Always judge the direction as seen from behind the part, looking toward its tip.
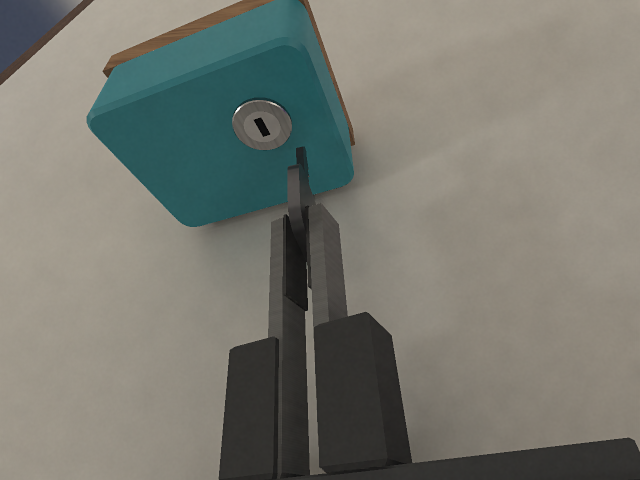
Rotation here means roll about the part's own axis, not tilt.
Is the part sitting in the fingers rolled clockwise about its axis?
Yes
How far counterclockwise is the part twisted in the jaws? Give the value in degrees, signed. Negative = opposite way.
-15
